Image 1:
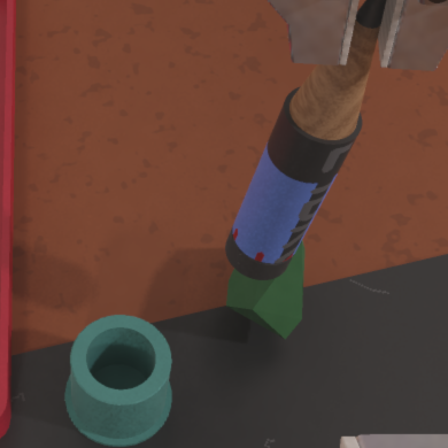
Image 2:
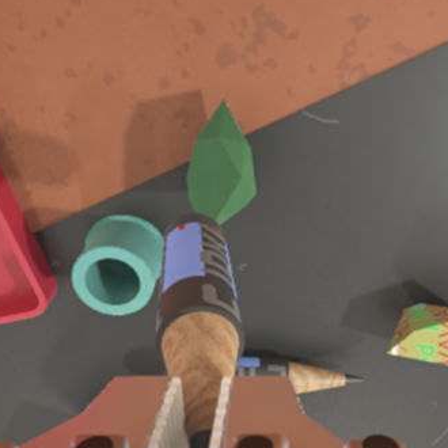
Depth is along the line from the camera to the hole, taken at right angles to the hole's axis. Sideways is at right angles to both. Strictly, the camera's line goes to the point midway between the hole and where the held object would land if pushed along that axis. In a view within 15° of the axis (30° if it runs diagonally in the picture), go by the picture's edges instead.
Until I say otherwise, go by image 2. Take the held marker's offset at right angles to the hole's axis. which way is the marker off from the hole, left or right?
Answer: right
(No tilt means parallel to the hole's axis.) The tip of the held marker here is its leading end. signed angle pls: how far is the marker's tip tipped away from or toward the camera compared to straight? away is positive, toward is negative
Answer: +4.0°
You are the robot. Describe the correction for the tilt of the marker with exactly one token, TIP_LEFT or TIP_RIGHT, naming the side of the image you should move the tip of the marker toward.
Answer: TIP_RIGHT
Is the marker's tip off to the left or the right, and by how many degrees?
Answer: The left, 5.1°
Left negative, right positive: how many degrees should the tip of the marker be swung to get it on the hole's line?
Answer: 5.1°
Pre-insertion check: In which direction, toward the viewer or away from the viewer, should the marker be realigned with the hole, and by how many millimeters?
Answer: Away from the viewer, 37.9 mm
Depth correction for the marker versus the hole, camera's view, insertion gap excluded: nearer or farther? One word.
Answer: farther
